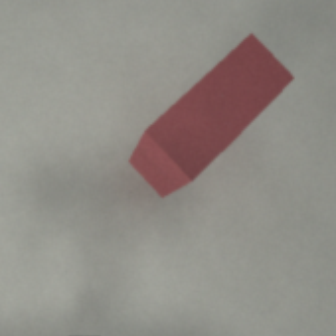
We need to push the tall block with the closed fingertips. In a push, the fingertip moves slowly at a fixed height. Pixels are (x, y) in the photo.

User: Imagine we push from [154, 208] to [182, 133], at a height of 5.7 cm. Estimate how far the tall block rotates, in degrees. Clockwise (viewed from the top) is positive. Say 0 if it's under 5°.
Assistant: 10

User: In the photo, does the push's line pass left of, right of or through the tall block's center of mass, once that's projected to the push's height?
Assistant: Left of it

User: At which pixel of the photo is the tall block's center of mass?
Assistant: [203, 123]
